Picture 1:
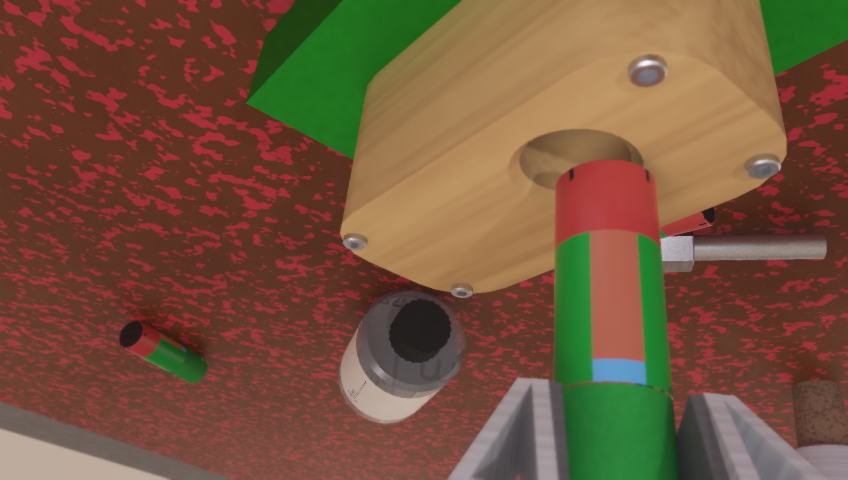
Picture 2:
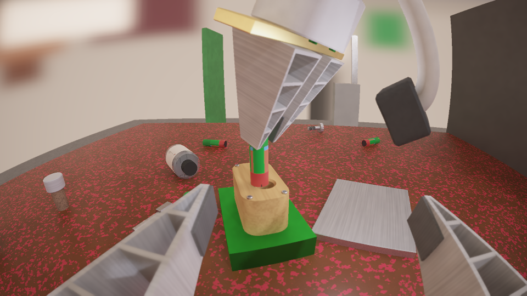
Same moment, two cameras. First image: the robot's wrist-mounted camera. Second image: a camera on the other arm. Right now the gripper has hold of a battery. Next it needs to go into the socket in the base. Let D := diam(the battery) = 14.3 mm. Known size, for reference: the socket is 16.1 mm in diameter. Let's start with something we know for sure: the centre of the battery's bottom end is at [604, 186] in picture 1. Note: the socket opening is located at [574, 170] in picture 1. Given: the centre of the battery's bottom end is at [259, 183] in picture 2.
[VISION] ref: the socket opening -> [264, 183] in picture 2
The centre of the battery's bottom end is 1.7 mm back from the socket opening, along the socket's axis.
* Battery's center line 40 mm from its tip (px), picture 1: [614, 467]
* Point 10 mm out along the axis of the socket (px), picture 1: [575, 229]
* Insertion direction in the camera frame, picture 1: [0.10, -0.87, 0.49]
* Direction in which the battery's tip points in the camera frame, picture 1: [0.10, -0.87, 0.49]
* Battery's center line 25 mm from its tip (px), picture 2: [258, 153]
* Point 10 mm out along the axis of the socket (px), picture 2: [264, 172]
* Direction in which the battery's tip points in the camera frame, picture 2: [0.02, 0.95, 0.31]
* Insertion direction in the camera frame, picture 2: [0.02, 0.95, 0.31]
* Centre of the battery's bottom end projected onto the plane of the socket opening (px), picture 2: [259, 185]
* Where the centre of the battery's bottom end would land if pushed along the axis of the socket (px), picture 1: [604, 177]

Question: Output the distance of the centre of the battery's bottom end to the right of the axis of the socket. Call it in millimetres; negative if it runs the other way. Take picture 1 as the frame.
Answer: 4

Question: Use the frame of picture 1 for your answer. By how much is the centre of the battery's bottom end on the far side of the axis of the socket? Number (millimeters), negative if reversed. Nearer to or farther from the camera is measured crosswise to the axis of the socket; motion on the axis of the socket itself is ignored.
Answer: 2

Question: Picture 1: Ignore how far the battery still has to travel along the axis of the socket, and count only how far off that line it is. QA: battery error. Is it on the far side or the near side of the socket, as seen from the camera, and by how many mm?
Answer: Far side, 2 mm
